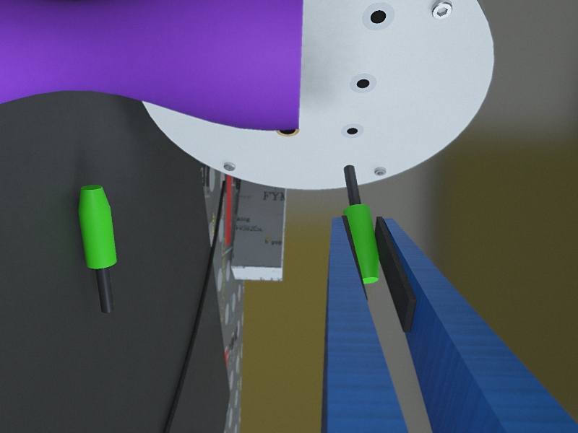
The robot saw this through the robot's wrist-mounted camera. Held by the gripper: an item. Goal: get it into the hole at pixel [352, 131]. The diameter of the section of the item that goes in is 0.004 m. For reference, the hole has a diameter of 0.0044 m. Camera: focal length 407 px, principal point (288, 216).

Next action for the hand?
Swing the item's tail end 7° to the left, pivoting on its tip. Shift the item 1.8 mm to the right and 9.5 mm away from the viewer. Then slide it straight in.
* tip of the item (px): (348, 166)
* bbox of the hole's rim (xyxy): [346, 127, 357, 134]
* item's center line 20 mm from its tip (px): (357, 215)
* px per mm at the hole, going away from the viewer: 1.5
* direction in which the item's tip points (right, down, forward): [-0.08, -0.88, 0.46]
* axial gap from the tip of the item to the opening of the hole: 23.1 mm
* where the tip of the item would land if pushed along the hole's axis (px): (347, 116)
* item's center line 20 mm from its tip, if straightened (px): (350, 216)
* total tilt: 7°
